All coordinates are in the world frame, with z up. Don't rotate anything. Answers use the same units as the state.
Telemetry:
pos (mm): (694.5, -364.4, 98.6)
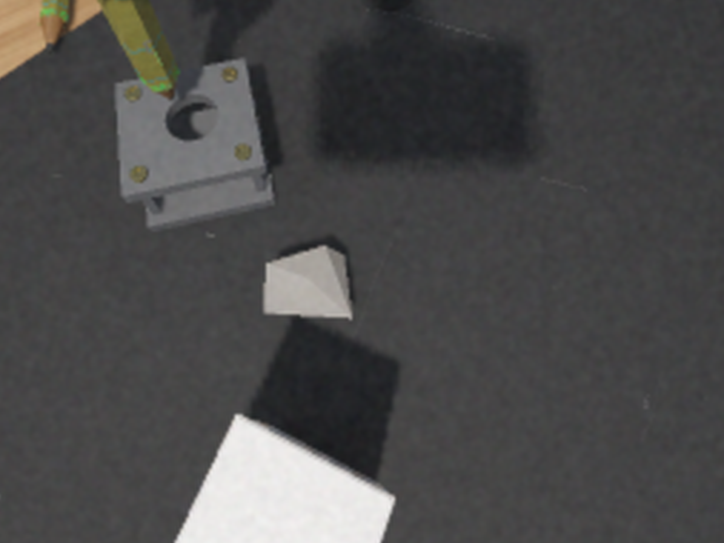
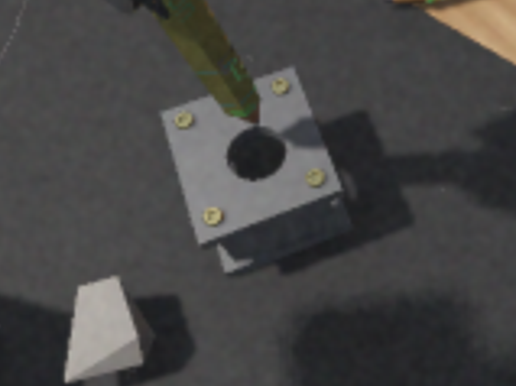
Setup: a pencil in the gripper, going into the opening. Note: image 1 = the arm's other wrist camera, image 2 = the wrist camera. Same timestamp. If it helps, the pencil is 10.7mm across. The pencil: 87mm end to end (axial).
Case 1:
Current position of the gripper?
(694.5, -364.4, 98.6)

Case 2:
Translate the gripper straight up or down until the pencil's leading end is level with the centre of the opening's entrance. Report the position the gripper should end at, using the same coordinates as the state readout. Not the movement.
(694.5, -364.4, 91.0)
